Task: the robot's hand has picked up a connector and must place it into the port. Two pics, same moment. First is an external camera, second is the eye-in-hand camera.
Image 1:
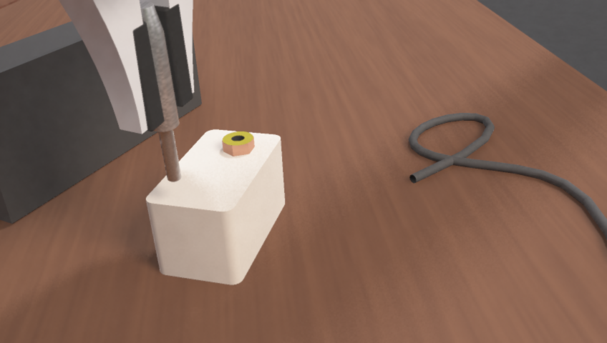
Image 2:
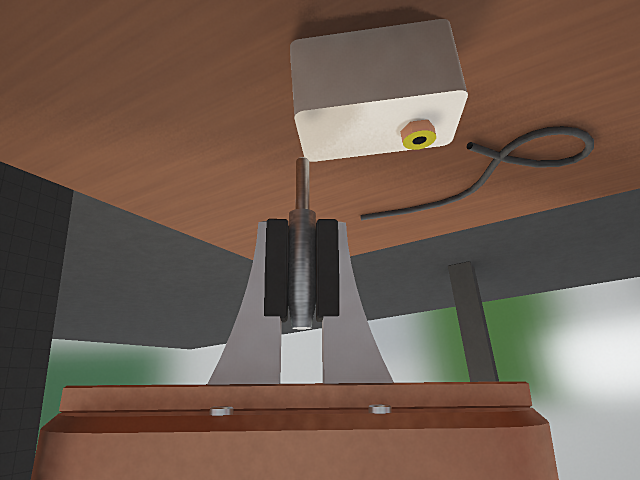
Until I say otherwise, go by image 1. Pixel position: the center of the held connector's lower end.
[174, 179]
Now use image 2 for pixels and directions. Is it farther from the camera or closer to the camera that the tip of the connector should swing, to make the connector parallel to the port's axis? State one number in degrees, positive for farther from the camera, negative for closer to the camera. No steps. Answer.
+1
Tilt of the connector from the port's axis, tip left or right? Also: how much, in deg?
Right, 4°
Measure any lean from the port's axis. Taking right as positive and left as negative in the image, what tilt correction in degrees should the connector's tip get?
-4°
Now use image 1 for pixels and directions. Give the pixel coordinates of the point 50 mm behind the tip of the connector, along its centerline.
[143, 8]
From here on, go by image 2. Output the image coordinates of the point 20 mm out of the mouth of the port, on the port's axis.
[430, 197]
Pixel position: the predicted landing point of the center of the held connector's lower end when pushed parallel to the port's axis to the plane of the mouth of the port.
[301, 146]
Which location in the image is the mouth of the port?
[419, 140]
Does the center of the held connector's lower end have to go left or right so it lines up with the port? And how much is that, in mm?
Right, 36.3 mm
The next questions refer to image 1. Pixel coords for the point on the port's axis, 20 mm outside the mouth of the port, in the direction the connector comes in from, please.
[232, 82]
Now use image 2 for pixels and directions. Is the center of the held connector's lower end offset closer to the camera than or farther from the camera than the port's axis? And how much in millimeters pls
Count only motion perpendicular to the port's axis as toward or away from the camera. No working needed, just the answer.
Closer, 7.1 mm
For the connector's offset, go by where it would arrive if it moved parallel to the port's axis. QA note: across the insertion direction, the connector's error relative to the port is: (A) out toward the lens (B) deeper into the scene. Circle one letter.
A
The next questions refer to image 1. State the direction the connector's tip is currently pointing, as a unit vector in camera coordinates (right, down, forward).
[0.03, 0.83, 0.56]
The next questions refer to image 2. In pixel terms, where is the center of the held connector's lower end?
[302, 159]
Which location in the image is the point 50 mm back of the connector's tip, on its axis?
[301, 324]
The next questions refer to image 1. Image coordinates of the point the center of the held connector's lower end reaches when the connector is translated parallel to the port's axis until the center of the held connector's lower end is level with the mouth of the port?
[177, 193]
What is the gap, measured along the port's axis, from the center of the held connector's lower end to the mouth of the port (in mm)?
4.6 mm
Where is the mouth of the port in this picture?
[237, 138]
